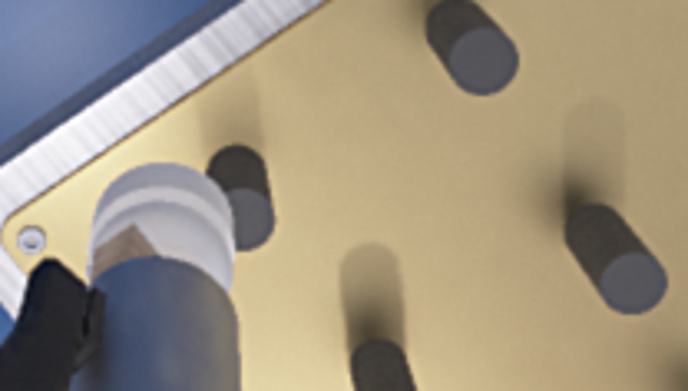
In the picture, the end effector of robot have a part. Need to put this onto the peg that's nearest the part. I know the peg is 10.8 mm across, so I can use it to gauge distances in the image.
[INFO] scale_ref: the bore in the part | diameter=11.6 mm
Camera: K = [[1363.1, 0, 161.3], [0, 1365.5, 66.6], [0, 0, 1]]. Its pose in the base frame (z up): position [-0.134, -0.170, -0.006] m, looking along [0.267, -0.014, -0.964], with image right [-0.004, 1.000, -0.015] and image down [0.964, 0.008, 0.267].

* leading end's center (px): (162, 226)
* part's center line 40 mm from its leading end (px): (152, 368)
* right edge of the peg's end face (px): (275, 219)
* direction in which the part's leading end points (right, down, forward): [0.03, -0.32, 0.95]
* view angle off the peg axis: 22.0°
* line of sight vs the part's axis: 25.6°
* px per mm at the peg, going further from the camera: 5.9
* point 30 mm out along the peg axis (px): (250, 303)
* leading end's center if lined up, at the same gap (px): (244, 248)
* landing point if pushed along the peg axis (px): (163, 199)
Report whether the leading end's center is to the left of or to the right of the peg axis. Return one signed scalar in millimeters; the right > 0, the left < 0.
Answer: -12.1
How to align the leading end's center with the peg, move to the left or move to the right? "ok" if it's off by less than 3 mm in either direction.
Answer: right
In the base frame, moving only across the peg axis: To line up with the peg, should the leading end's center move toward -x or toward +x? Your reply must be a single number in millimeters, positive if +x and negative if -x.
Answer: +3.5
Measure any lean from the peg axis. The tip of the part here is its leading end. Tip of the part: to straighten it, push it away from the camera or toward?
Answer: Away
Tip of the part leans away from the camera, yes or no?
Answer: No
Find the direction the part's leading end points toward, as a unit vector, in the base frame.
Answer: [-0.06, 0.02, -1.00]
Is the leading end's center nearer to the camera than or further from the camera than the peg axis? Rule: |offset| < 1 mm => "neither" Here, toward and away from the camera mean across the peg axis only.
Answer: nearer
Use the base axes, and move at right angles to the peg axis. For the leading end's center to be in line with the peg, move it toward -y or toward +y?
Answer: +y
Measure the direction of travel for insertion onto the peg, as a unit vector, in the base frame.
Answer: [0.00, 0.00, -1.00]
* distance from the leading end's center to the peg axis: 12.8 mm
